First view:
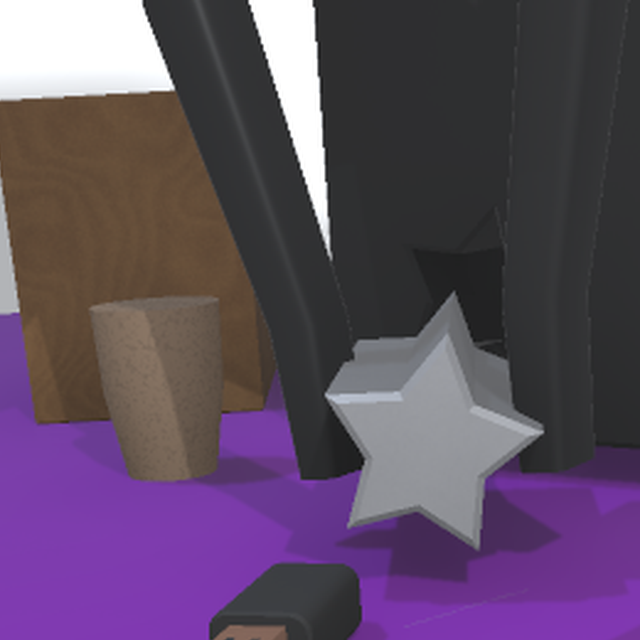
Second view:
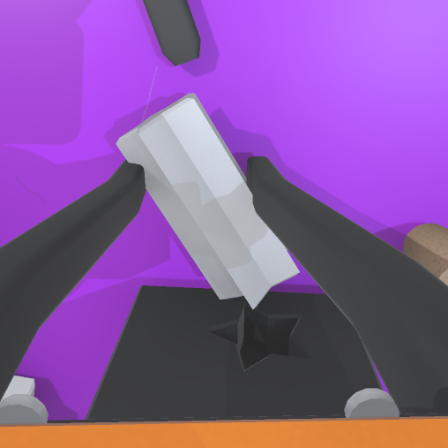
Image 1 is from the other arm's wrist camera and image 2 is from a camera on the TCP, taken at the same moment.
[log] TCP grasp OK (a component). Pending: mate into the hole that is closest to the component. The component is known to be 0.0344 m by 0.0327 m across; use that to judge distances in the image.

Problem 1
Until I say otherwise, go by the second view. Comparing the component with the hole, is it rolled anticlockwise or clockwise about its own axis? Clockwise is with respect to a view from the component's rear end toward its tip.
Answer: Anticlockwise

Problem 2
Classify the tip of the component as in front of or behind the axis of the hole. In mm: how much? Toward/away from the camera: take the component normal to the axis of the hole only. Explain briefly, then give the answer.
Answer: The second view: tip at (261, 279), hole at (260, 332)
The first view: tip at (438, 381), hole at (472, 303)
Let g be the gap along the axis, d the offset away from the second view's camera, and s the offset to the right in the second view
s ≈ -0.4 mm
In the second view it looks 18.7 mm out along the axis: 0.8 g + 0.6 d = 18.7
In the first view it looks 13.4 mm across the axis (down is positive): 0.96 d - 0.26 s = 13.4
Solving: g = 13.0 mm, d = 13.8 mm
So: Behind, 13.8 mm

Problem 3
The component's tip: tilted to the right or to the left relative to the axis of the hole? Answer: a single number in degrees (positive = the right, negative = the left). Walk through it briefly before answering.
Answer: Tip at (261, 279)
50 mm back along its center line: (193, 171)
If it were straight, that would be at (267, 153)
The difference has a component of 72.7 px to the left
At about 2.79 px/mm, that's 72.7 / 2.79 = 26.1 mm
Its rear end leans asin(26.1 / 50) = 31° that way, so its tip points to the right
So: 31
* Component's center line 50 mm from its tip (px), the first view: (432, 424)
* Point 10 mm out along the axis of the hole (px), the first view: (446, 309)
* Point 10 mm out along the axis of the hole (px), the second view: (261, 307)
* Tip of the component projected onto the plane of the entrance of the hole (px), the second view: (260, 309)
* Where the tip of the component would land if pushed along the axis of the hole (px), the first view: (472, 371)
